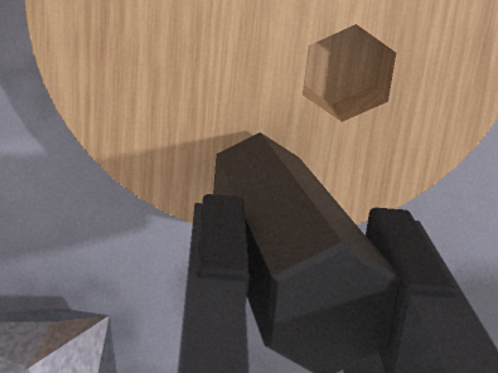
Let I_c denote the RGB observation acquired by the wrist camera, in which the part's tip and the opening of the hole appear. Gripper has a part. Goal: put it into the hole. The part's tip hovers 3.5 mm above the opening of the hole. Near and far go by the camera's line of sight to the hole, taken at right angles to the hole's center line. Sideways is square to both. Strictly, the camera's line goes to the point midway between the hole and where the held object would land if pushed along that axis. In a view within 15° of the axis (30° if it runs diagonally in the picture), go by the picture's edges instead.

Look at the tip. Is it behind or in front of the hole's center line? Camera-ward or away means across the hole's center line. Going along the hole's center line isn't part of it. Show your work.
Tip at (255, 177), hole at (348, 74)
Gap along the axis ≈ 3.5 mm
Pushed straight in, it lands at (254, 172)
Its miss has a component of 62.8 px away from the viewer
Scale that way ≈ 4.07 px/mm
Offset = 62.8 / 4.07 = 15.4 mm
Final answer: Behind

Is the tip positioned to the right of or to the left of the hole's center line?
Left

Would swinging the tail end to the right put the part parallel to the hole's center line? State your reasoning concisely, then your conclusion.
Tip at (255, 177)
50 mm back along its center line: (309, 271)
If it were straight, that would be at (267, 288)
The difference has a component of 45.2 px to the right
At about 6.0 px/mm, that's 45.2 / 6.0 = 7.5 mm
Its tail end leans asin(7.5 / 50) = 9° that way, so its tip points to the left
Final answer: No
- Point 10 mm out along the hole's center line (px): (356, 85)
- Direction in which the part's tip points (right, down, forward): [-0.11, -0.27, 0.96]
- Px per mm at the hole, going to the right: 4.5
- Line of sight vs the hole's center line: 17°
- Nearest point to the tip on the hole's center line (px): (351, 77)
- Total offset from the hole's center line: 31.8 mm
